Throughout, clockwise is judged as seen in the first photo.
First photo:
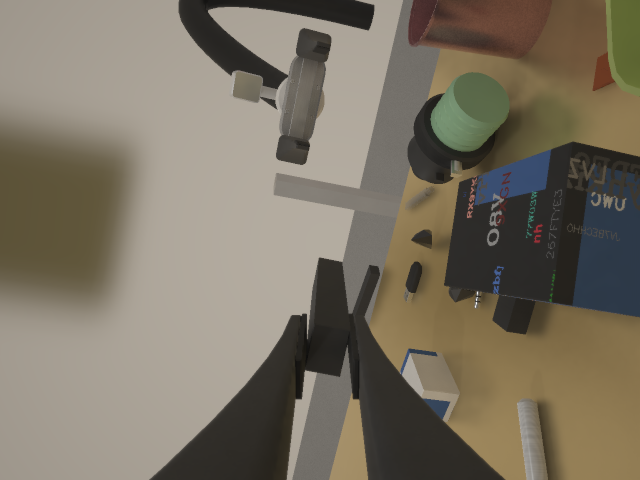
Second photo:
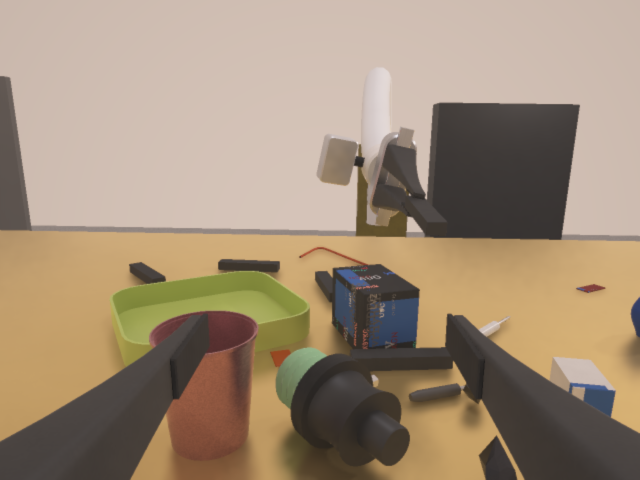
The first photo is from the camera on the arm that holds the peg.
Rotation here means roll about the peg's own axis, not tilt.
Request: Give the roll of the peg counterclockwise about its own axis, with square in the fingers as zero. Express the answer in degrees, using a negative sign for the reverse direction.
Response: -11
